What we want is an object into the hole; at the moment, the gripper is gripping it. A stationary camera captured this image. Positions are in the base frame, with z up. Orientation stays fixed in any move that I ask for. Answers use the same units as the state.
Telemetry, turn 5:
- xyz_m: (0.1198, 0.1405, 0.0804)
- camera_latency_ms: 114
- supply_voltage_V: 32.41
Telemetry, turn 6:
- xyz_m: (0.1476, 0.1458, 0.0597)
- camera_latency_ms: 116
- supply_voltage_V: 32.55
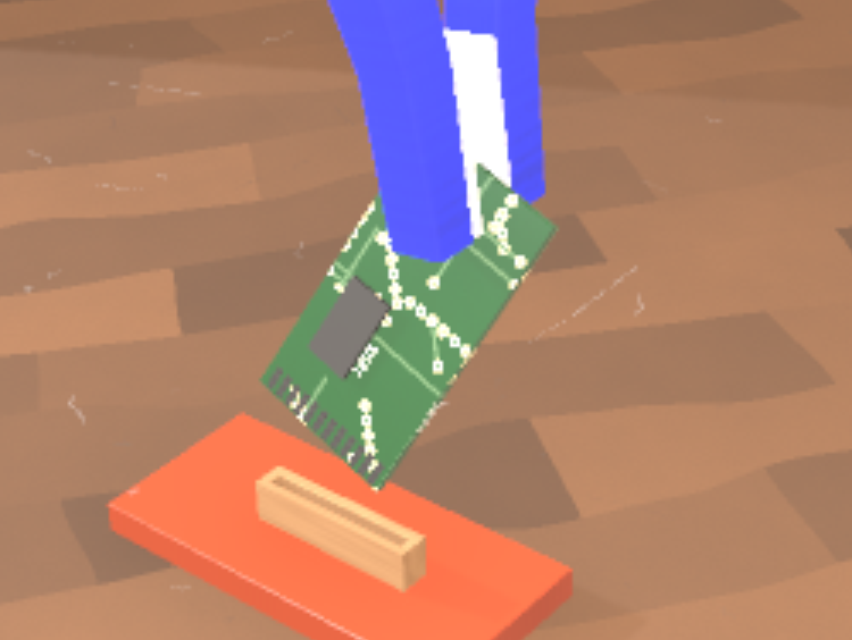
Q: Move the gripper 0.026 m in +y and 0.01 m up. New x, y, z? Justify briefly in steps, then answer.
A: Now at (0.1476, 0.1458, 0.0597)
Move by (0.0000, 0.0260, 0.0100)
x: 0.1476 + 0.0000 = 0.1476
y: 0.1458 + 0.0260 = 0.1718
z: 0.0597 + 0.0100 = 0.0697
=> (0.1476, 0.1718, 0.0697)
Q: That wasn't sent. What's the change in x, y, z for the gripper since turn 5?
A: (0.0278, 0.0053, -0.0207)
